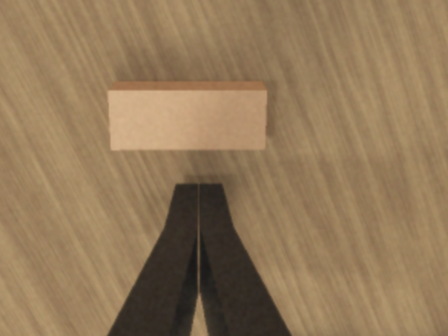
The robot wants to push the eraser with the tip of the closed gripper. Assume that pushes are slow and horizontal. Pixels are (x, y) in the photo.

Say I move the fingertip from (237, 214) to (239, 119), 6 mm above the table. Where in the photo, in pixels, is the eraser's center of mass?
(188, 114)

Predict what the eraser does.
It slides, and turns counterclockwise by about 35° (seen from above).
